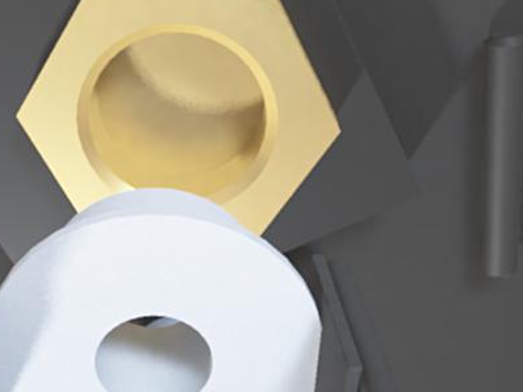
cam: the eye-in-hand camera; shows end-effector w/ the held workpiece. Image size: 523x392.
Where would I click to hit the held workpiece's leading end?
[153, 285]

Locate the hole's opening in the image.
[176, 123]

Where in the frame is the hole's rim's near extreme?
[190, 36]

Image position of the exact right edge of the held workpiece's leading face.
[261, 298]

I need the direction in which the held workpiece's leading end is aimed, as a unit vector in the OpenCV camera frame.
[0.00, -0.46, 0.89]

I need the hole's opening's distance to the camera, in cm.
15.5 cm

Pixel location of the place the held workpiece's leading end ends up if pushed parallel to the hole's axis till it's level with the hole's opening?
[171, 176]

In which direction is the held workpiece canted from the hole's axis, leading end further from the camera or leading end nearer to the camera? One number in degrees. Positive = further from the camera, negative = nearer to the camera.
-1

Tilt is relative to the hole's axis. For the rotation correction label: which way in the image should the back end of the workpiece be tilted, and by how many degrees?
Left, 5°

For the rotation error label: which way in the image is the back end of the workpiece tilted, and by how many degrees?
Right, 5°

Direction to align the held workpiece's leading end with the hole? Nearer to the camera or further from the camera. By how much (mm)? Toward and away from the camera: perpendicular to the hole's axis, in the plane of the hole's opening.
nearer, 10.9 mm

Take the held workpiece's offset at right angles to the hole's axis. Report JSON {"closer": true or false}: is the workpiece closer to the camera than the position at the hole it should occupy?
{"closer": false}
